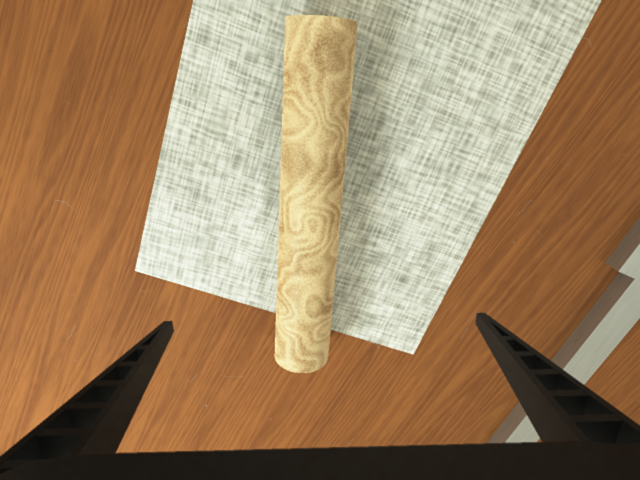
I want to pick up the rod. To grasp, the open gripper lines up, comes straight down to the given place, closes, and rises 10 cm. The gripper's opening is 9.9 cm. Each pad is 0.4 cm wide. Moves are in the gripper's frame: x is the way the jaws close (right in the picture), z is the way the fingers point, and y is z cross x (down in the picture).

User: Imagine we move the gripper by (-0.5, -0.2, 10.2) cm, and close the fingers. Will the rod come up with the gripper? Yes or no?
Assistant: No

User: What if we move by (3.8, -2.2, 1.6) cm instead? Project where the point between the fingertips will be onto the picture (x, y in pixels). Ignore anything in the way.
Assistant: (434, 239)

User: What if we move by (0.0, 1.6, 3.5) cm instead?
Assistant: (324, 308)
